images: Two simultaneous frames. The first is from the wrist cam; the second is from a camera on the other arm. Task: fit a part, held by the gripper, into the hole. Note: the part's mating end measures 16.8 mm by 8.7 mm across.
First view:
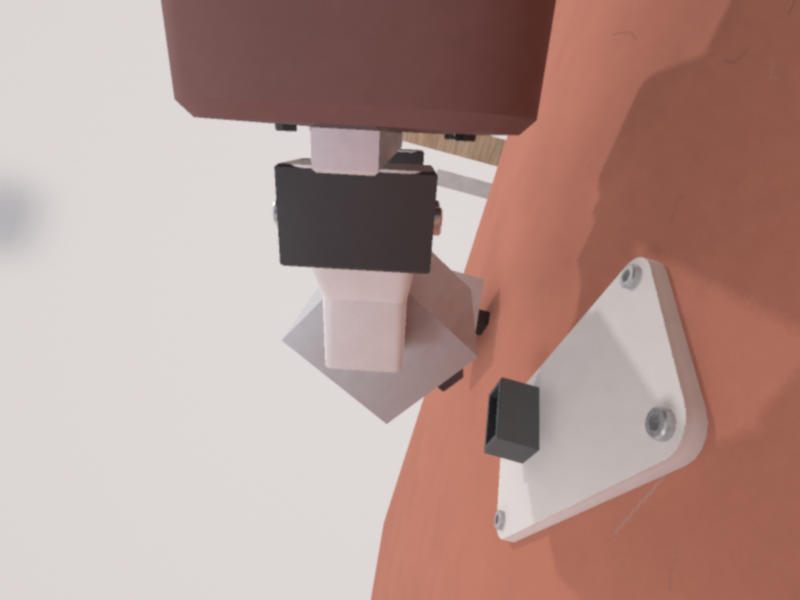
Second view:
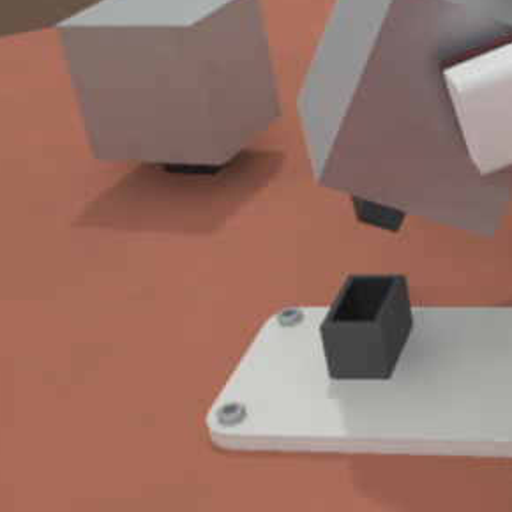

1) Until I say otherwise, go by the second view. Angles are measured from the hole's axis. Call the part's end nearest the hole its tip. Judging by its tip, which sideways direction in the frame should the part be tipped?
Right
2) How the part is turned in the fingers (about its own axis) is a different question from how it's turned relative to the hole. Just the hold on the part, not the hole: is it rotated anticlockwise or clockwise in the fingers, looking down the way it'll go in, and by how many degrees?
Clockwise, 7°
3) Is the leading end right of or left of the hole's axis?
right
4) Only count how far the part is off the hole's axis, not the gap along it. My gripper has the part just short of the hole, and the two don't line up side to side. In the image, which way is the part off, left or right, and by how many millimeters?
Right, 5 mm
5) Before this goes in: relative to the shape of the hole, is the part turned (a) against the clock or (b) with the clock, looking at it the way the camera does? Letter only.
a
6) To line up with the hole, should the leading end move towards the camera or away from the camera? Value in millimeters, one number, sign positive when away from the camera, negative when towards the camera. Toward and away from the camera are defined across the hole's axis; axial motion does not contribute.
-11
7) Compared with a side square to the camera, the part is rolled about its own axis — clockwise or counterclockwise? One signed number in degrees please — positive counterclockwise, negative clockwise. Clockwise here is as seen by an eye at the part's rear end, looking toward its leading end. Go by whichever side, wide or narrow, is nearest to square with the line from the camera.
17
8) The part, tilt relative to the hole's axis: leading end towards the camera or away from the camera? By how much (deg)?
0 degrees
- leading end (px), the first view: [453, 369]
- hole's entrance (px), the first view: [492, 414]
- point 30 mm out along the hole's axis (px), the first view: [400, 388]
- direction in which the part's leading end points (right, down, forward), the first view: [0.72, 0.65, 0.24]
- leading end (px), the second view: [371, 209]
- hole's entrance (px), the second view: [363, 299]
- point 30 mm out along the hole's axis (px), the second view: [339, 164]
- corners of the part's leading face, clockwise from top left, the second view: [347, 187], [384, 198], [395, 232], [357, 221]
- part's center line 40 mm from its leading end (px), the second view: [447, 32]
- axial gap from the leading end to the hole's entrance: 14 mm
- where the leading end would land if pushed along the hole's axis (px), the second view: [381, 270]
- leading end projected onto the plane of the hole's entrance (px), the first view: [495, 381]
